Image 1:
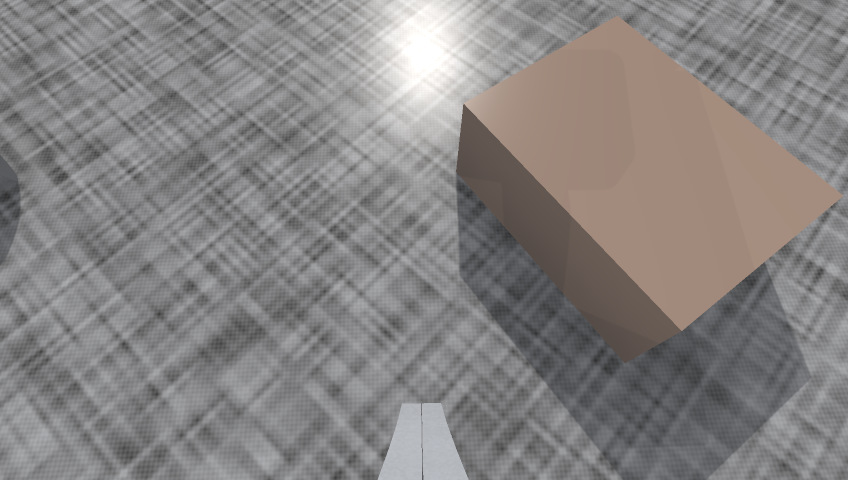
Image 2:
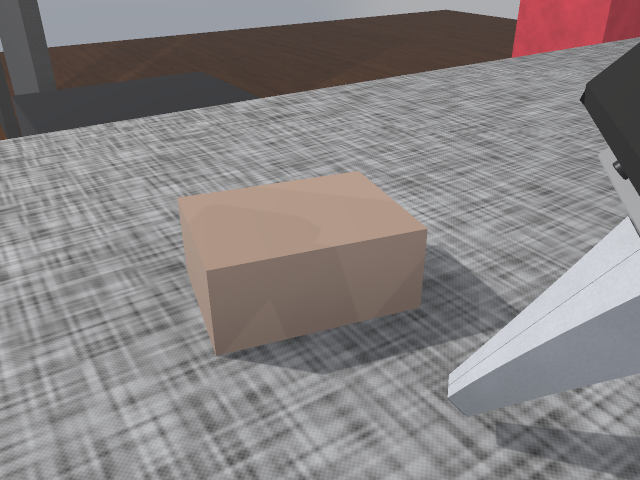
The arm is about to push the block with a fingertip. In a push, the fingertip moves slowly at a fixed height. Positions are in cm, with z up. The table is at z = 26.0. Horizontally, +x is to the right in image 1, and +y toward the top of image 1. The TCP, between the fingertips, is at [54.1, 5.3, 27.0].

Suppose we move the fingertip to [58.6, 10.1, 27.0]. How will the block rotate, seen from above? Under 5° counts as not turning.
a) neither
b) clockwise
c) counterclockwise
a
